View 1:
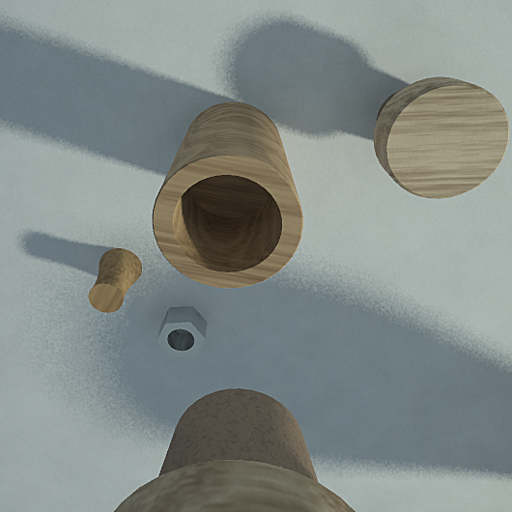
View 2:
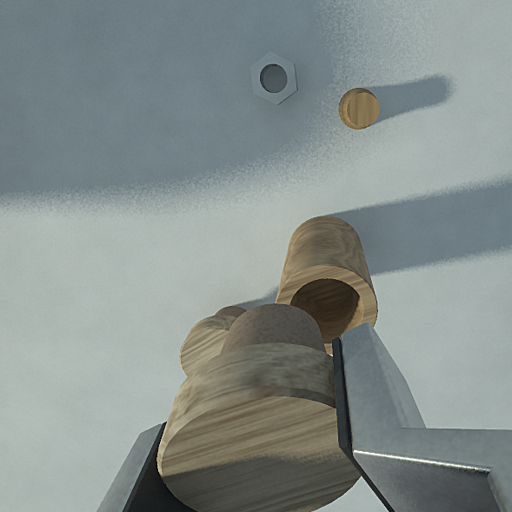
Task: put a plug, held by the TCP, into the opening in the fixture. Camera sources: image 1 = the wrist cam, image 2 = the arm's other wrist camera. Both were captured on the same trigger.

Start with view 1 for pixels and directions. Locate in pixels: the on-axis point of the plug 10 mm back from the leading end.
(237, 505)
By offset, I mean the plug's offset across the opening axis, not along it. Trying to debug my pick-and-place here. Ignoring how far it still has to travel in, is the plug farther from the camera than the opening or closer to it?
Farther
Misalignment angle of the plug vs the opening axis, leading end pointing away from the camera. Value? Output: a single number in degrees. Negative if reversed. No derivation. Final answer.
9
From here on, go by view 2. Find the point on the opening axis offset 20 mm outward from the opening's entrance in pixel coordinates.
(327, 346)
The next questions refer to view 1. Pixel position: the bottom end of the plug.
(238, 447)
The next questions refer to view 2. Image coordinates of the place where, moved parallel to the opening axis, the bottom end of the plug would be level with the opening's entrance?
(288, 270)
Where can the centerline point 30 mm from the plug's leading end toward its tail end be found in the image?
(269, 460)
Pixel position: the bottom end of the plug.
(275, 340)
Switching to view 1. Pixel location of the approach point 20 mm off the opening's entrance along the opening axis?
(223, 273)
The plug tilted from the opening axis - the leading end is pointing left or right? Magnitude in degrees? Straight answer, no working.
0°
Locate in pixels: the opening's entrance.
(227, 225)
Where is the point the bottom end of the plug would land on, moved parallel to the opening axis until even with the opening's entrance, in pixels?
(239, 296)
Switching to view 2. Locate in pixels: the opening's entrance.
(326, 312)
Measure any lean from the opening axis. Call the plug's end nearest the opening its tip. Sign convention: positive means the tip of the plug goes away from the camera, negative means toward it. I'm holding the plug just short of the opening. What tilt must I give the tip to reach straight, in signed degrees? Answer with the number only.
8
